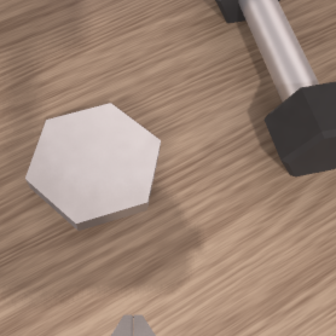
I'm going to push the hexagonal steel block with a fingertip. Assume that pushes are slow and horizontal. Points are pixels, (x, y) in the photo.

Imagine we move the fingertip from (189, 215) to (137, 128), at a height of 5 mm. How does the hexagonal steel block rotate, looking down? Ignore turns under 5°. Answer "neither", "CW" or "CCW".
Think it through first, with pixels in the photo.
In the photo, it goes mostly up.
The center of mass is at (95, 164).
The push's line passes right of the center of mass.
Pushing up, right of the center of mass, turns it counterclockwise.
Answer: CCW
